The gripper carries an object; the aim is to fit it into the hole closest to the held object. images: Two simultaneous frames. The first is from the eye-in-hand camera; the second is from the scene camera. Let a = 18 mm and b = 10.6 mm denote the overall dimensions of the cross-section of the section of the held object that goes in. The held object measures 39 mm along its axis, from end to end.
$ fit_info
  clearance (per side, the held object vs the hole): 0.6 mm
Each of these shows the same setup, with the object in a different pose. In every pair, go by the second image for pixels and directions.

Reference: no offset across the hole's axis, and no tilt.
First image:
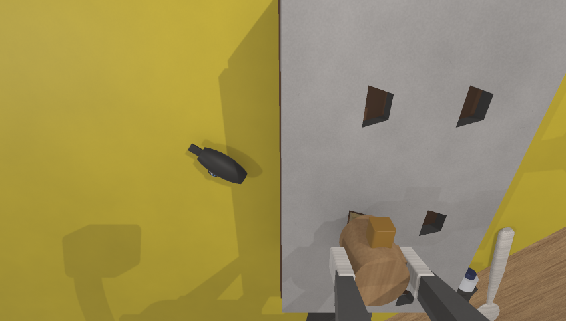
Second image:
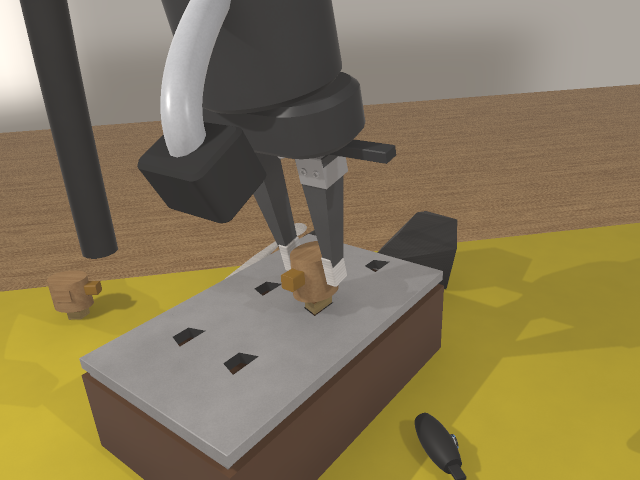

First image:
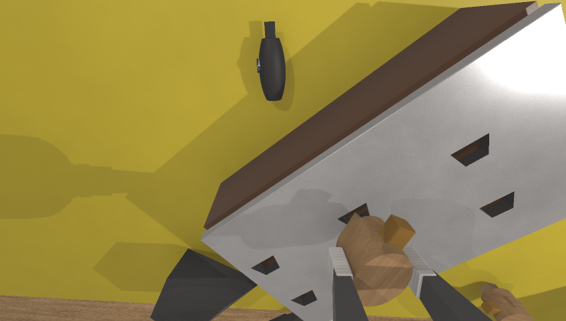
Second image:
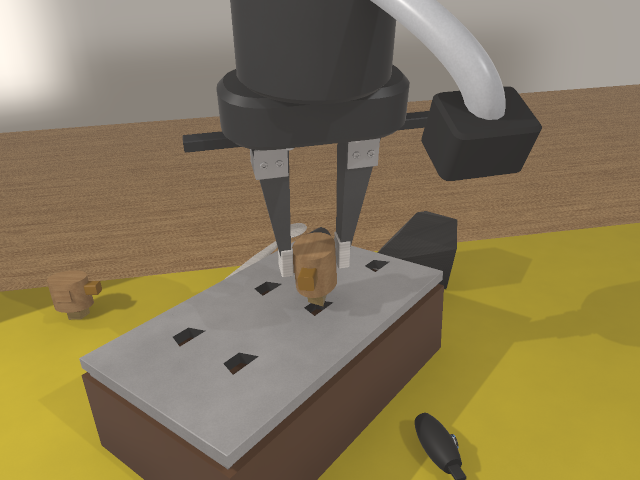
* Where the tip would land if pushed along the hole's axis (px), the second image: (318, 303)

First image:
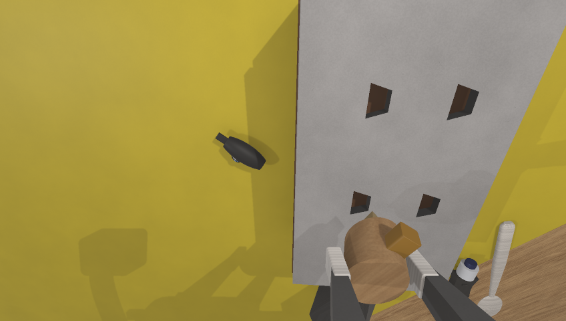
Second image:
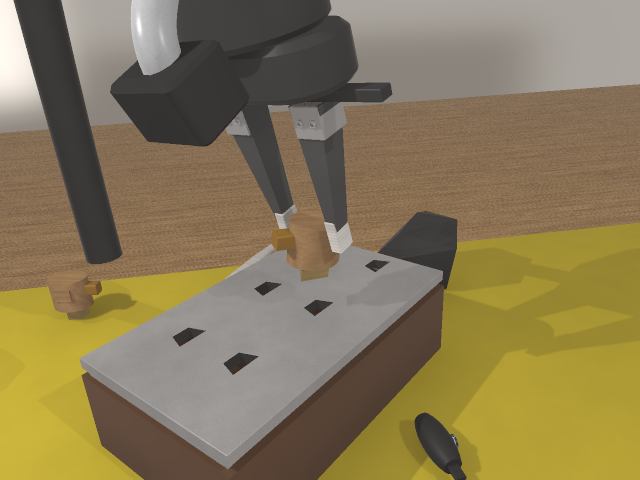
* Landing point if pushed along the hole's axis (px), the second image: (313, 309)

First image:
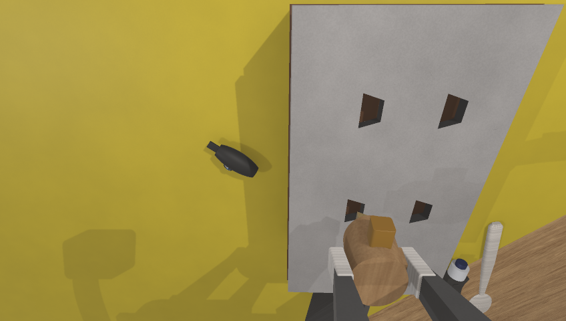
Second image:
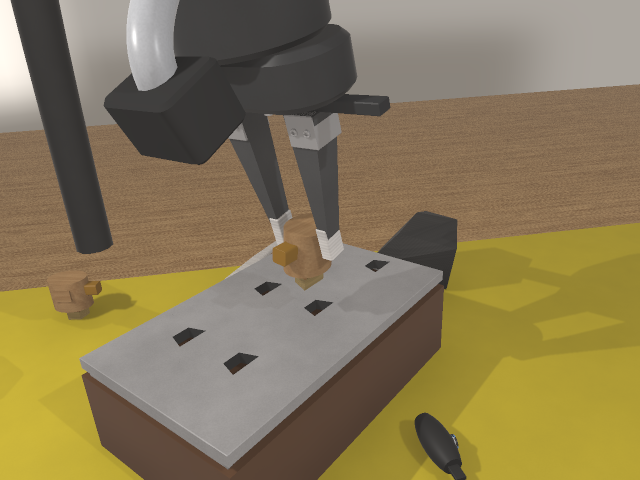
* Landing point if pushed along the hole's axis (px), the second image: (309, 312)

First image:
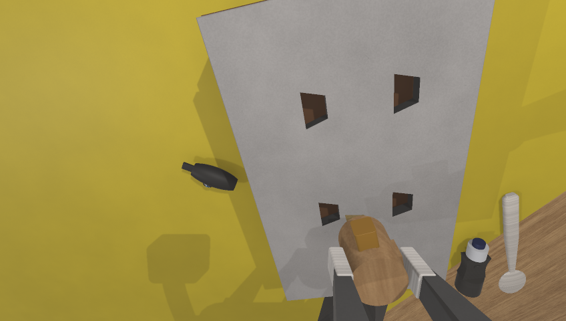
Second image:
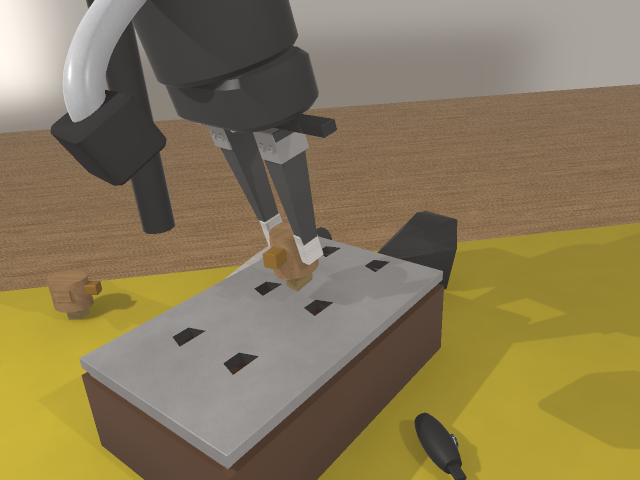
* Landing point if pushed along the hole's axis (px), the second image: (299, 300)

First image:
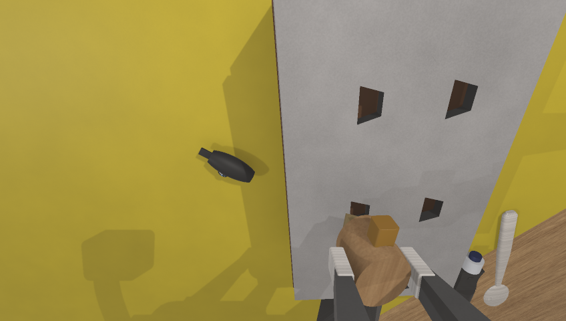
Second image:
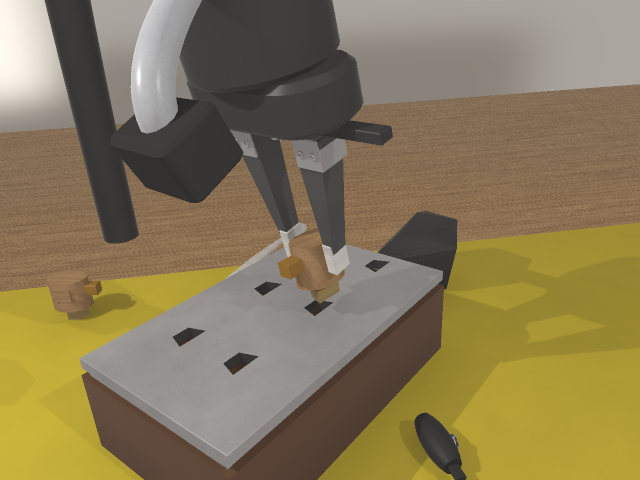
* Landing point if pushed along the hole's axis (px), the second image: (324, 311)
